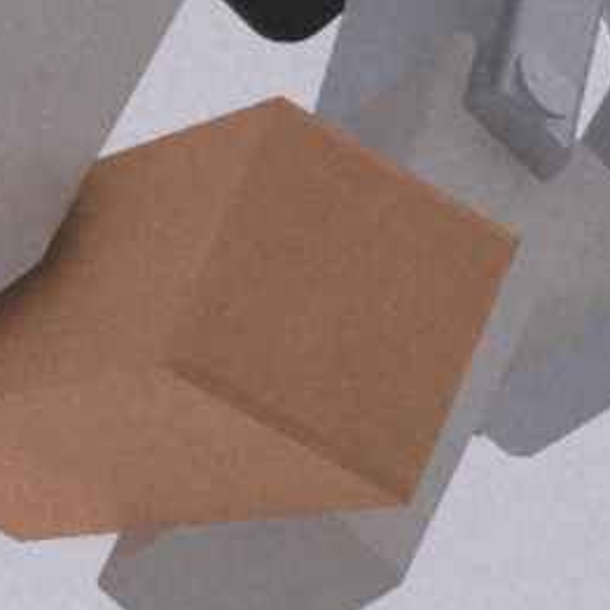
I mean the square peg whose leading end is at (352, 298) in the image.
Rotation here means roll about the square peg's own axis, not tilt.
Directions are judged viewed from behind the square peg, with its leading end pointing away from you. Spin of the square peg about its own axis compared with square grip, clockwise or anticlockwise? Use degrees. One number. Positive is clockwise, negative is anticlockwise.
13
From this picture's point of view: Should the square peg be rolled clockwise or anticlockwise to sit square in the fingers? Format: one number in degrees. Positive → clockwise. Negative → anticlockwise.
13
